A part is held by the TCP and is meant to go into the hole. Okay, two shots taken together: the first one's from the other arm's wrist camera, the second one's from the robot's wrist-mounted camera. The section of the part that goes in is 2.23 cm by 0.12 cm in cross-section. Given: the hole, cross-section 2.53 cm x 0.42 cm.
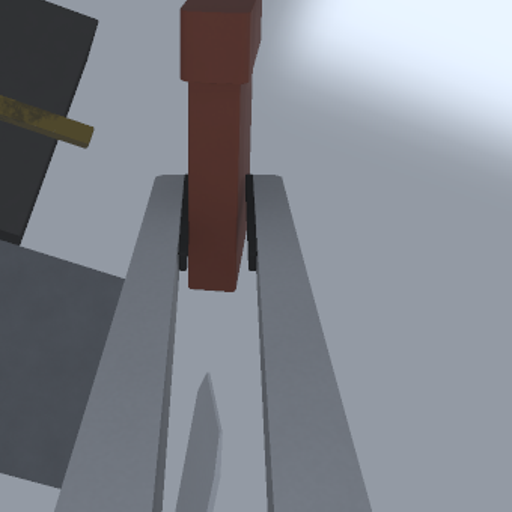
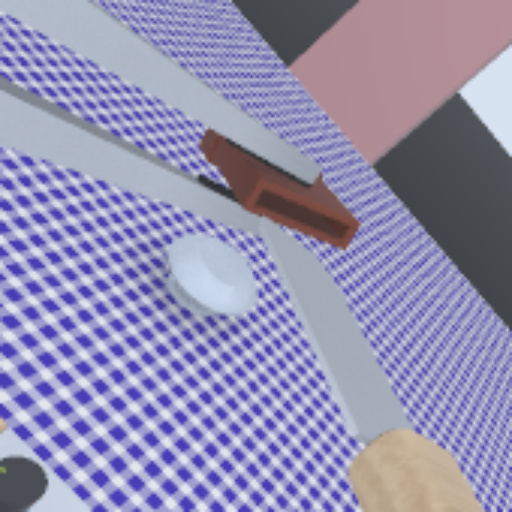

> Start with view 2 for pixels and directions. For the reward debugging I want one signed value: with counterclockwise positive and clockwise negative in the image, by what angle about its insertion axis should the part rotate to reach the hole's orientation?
17°
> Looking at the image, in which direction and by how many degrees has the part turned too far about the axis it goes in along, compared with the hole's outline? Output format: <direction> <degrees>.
clockwise 17
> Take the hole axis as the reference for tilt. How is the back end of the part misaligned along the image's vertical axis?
Tilted down
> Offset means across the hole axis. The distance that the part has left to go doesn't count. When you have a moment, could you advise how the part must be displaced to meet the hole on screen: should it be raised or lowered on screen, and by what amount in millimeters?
Lowered, 8.6 mm
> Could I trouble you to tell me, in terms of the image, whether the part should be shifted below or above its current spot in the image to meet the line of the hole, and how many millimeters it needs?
Below, 8.6 mm
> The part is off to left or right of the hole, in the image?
Left
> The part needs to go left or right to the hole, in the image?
Right
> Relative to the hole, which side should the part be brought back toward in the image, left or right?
Right
